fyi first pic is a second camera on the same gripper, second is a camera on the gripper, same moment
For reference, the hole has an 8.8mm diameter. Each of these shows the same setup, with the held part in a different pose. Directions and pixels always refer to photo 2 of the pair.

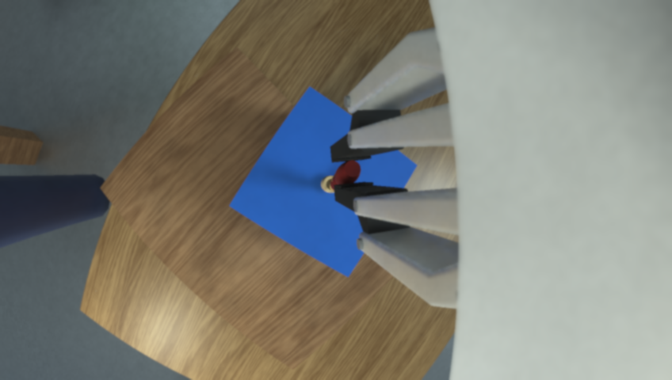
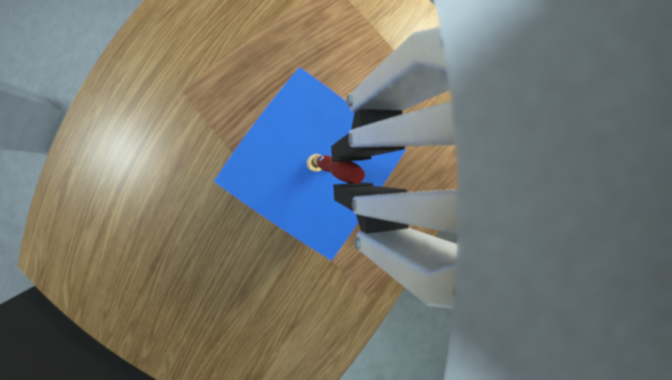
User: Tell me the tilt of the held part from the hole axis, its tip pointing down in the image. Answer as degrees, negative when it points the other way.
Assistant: -9
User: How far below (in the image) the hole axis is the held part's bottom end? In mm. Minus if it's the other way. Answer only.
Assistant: -1.5
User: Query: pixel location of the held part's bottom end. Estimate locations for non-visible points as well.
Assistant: (318, 160)
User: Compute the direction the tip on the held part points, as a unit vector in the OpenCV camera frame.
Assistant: [-0.31, -0.20, 0.93]
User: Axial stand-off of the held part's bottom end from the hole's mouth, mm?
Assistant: Can't tell exactly at this size: about 0 to 16 mm. A closer look would settle it.

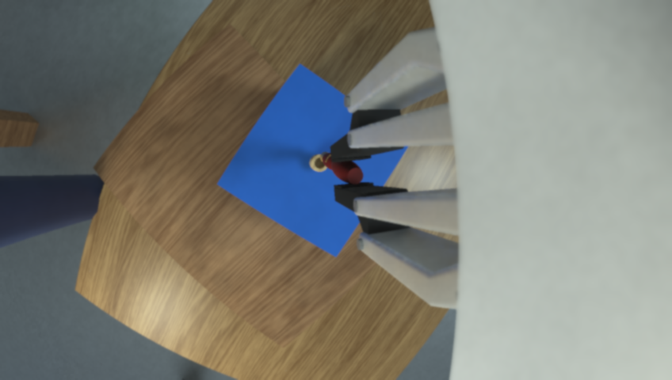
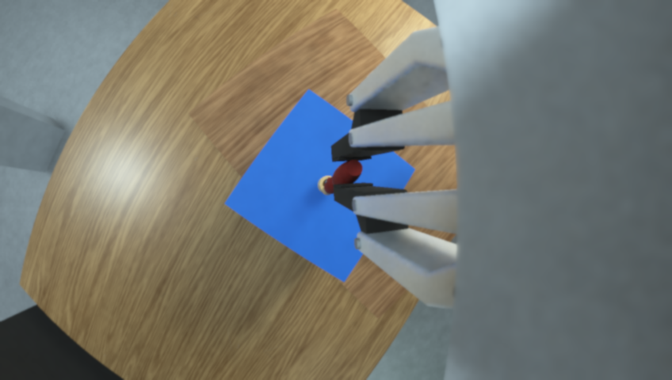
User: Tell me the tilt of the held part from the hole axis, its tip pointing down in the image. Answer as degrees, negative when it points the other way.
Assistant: 6
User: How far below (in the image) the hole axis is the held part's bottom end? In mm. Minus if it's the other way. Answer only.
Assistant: 5.0
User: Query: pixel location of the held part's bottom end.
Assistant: (327, 190)
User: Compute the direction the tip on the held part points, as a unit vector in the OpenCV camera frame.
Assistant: [-0.21, 0.15, 0.97]
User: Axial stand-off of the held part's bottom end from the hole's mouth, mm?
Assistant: Can't tell exactly at this size: about 0 to 14 mm. A closer look would settle it.

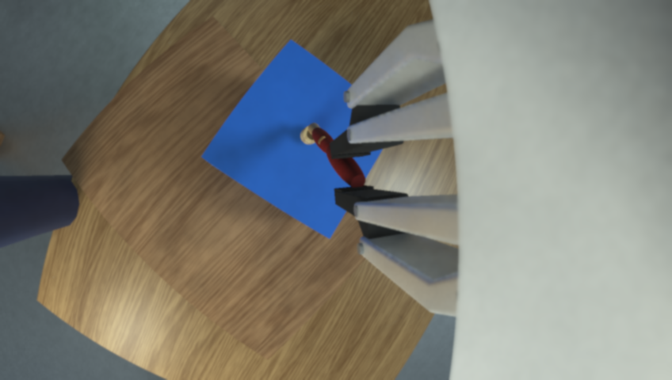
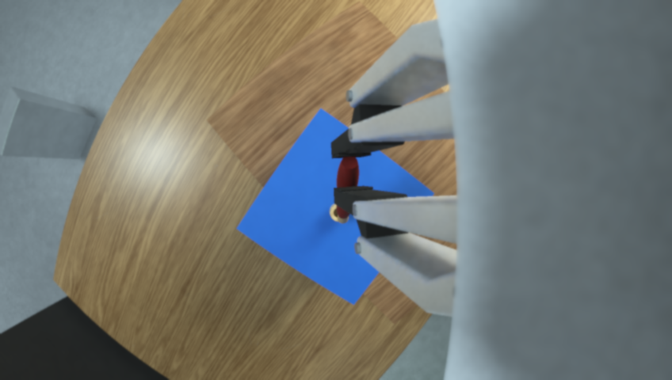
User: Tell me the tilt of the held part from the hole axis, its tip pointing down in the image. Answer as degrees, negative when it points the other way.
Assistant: 31
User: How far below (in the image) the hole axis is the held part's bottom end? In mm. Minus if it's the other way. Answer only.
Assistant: 3.2
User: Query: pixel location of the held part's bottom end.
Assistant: (342, 218)
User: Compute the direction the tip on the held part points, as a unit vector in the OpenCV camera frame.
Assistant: [-0.02, 0.47, 0.88]
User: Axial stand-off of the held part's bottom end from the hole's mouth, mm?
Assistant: 8.8 mm

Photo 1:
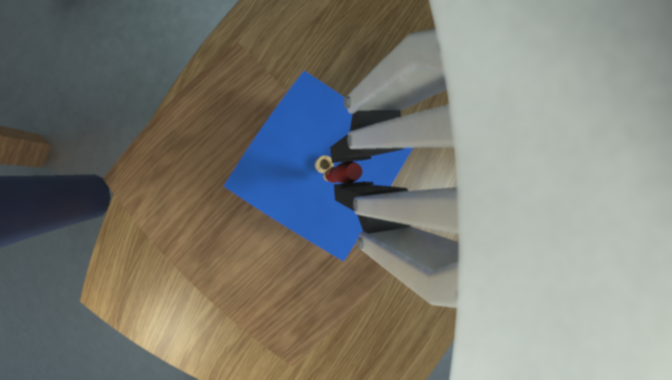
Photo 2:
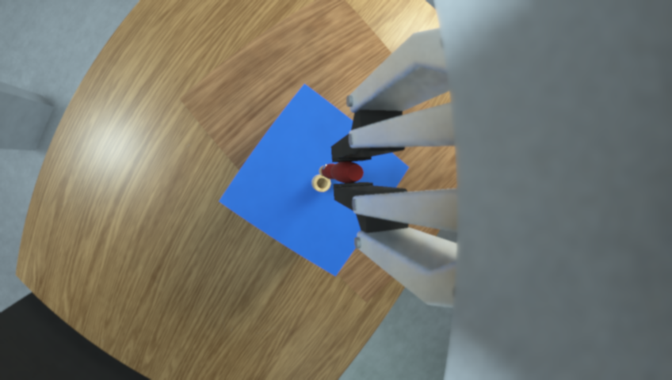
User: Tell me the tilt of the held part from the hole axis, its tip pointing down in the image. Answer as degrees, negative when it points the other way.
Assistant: 0
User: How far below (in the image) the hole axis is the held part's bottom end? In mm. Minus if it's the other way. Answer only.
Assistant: -10.2
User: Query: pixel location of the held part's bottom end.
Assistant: (324, 171)
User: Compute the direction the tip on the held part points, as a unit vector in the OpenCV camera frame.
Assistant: [-0.25, -0.07, 0.97]
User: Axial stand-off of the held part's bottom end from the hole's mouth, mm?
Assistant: Can't tell exactly at this size: about 0 to 15 mm. A closer look would settle it.

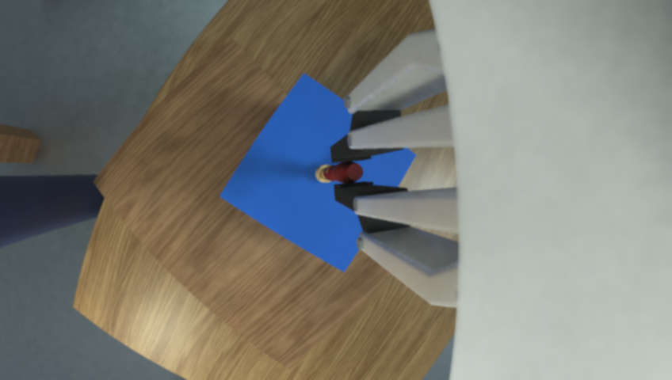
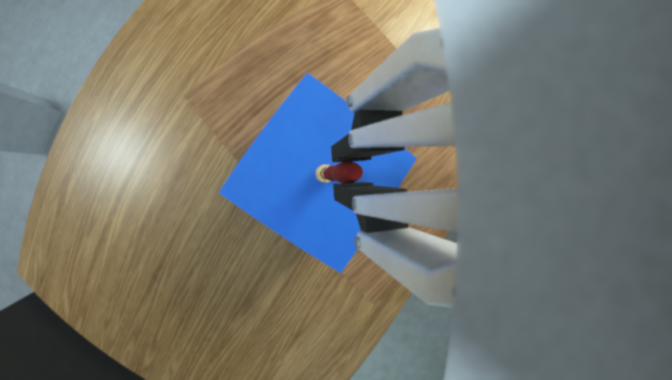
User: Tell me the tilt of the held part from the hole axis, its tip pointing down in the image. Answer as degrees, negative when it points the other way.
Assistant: 0
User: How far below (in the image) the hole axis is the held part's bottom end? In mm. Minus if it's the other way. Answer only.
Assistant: 0.0
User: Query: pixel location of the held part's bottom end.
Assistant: (326, 173)
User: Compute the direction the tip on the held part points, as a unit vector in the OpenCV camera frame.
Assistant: [-0.22, -0.05, 0.97]
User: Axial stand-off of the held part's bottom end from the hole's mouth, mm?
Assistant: Can't tell exactly at this size: about 0 to 5 mm. A closer look would settle it.
